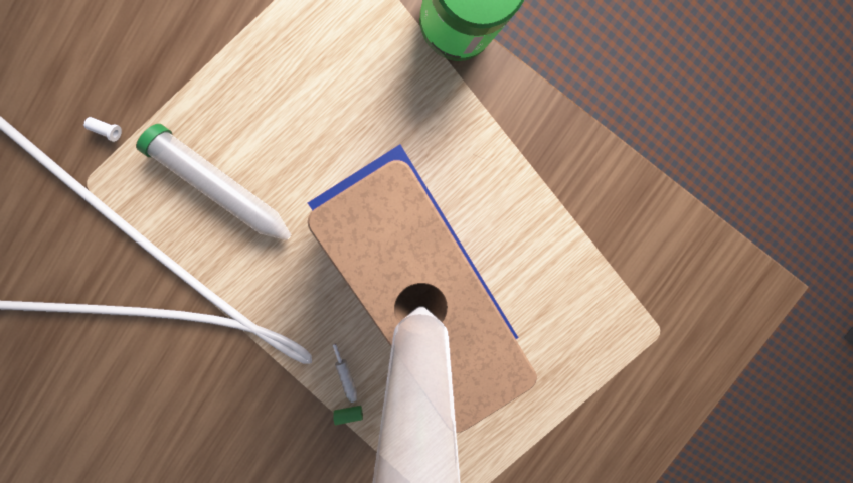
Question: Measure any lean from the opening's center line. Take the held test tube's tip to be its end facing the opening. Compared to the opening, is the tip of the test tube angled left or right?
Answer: Right.

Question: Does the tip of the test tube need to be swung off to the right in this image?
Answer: No.

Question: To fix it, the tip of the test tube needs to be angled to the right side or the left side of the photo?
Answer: It needs to be angled to the left side.

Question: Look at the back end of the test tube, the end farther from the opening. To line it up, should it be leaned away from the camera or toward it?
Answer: Toward it

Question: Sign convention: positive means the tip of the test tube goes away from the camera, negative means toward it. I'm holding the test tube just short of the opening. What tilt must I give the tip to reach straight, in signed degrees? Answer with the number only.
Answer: 9
